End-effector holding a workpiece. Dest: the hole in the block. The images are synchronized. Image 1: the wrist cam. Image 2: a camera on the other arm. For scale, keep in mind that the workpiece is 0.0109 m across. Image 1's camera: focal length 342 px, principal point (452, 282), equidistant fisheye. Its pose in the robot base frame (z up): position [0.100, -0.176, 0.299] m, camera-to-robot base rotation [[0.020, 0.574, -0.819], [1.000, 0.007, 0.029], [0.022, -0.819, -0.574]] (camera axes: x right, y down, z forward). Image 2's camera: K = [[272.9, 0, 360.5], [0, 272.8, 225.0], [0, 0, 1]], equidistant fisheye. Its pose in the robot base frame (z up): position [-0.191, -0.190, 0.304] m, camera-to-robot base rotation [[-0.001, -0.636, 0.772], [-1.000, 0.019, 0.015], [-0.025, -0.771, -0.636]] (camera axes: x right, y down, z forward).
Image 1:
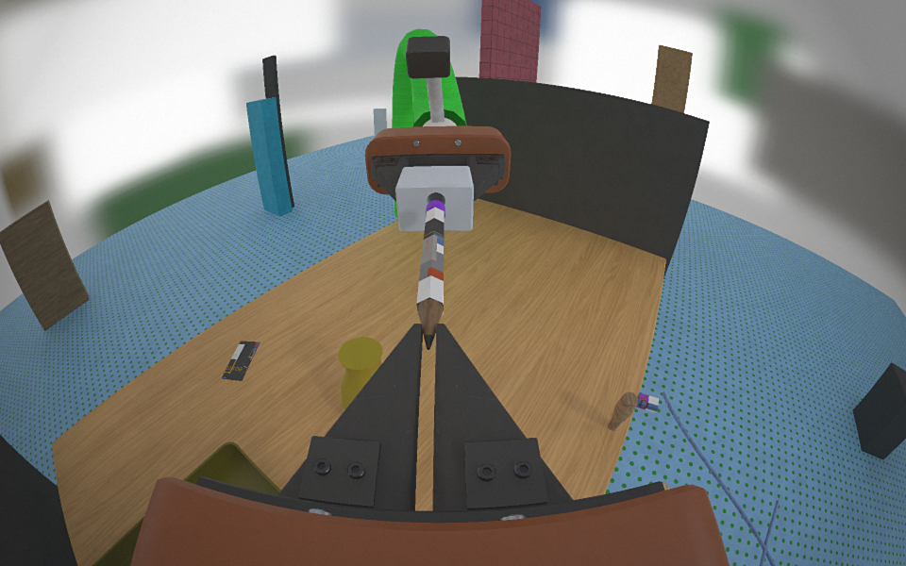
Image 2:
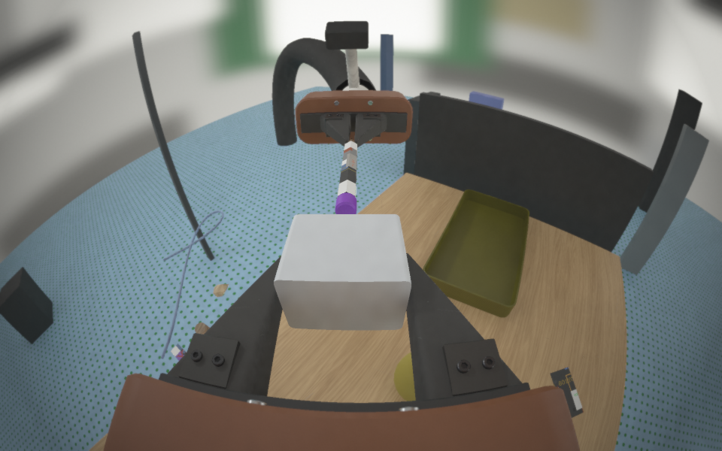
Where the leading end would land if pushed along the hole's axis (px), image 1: (436, 199)
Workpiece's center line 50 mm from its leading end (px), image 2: (349, 168)
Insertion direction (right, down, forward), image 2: [0.00, 0.61, -0.79]
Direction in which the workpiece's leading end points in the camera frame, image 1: [-0.02, -0.60, 0.80]
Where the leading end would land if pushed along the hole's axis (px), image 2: (344, 228)

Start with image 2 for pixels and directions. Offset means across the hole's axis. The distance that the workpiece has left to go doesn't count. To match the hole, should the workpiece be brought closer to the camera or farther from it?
Farther

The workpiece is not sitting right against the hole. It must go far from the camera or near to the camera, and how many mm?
Far from the camera, by 1.3 mm.
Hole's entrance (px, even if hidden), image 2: (345, 230)
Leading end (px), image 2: (345, 212)
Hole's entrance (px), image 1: (436, 201)
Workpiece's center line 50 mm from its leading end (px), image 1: (433, 254)
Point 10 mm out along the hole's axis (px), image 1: (435, 207)
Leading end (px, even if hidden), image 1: (435, 208)

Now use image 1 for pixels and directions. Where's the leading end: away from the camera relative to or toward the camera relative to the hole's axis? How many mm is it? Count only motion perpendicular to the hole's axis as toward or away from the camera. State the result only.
Toward, 1.3 mm
